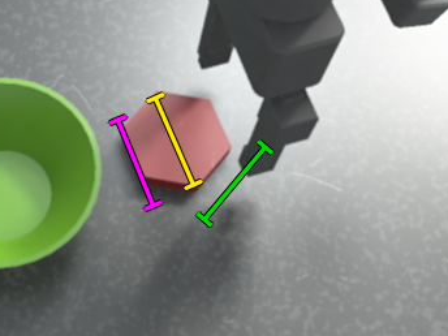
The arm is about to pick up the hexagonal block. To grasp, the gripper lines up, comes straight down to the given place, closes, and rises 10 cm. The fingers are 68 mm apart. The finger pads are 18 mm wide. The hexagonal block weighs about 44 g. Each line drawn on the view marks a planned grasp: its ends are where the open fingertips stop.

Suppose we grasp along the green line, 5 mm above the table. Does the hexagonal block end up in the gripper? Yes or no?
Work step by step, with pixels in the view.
Open fingertips: [204, 219] and [265, 147]
Way in: clear.
Between the pads: nothing. They close 7 mm to the side of it.
Answer: No
